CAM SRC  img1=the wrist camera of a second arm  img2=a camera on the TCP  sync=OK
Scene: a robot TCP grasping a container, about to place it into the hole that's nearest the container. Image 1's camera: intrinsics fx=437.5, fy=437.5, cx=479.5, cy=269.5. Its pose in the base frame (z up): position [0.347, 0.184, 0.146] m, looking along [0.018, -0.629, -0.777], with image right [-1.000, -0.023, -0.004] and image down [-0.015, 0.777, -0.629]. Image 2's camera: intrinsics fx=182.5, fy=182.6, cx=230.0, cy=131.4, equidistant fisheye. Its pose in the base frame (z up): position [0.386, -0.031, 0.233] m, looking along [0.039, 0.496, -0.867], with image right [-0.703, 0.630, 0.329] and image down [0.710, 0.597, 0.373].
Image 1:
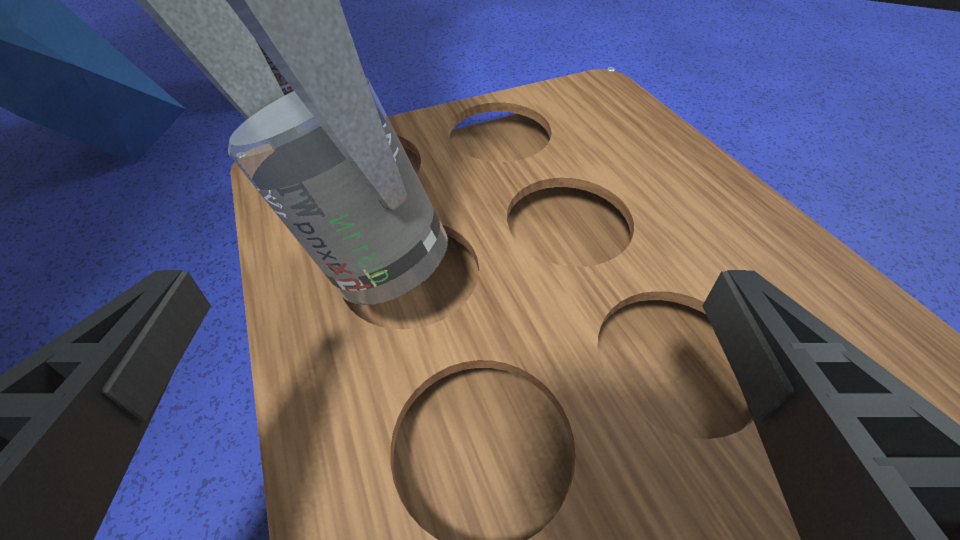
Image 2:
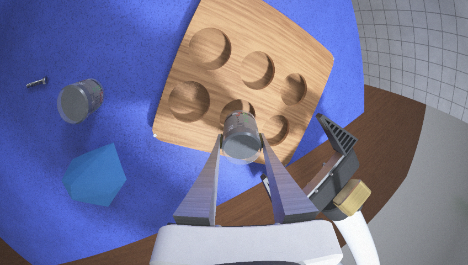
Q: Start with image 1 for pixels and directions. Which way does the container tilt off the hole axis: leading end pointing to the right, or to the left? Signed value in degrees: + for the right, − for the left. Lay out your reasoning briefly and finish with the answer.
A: Leading end at (394, 263)
50 mm back along its center line: (312, 134)
If it were straight, that would be at (364, 139)
The difference has a component of 53.0 px to the left
At about 3.86 px/mm, that's 53.0 / 3.86 = 13.7 mm
Its tail end leans asin(13.7 / 50) = 16° that way, so its leading end points to the right
Answer: +16
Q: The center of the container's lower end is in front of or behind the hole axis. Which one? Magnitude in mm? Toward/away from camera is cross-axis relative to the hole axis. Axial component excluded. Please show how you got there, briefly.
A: Image 1: leading end at (394, 263), hole at (409, 269)
Image 2: leading end at (240, 123), hole at (238, 118)
Let g be the gap along the axis, d the offset away from image 1's camera, and s the offset to the right in image 1
s ≈ -4.6 mm
In image 1 it looks 3.1 mm out along the axis: 0.64 g + 0.77 d + 0.02 s = 3.1
In image 2 it looks 6.6 mm out along the axis: 0.48 g - 0.86 d - 0.18 s = 6.6
Solving: g = 7.8 mm, d = -2.3 mm
Answer: in front, 2.3 mm
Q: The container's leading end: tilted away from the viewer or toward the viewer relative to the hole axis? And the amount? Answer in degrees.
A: toward, 14°
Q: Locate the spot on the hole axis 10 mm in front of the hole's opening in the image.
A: (405, 251)
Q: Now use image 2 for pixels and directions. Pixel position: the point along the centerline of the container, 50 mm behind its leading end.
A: (241, 145)
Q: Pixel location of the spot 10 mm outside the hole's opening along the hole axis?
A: (241, 120)
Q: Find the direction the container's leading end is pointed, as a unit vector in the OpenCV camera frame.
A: [0.01, -0.50, 0.87]
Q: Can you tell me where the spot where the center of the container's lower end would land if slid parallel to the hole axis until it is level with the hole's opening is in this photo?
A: (237, 121)
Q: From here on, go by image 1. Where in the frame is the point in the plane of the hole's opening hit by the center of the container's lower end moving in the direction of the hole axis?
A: (398, 277)
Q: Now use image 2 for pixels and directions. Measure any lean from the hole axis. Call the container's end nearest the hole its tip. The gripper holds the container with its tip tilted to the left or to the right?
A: The tip is tilted to the right.
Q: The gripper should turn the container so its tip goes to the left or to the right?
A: So the tip goes to the left.
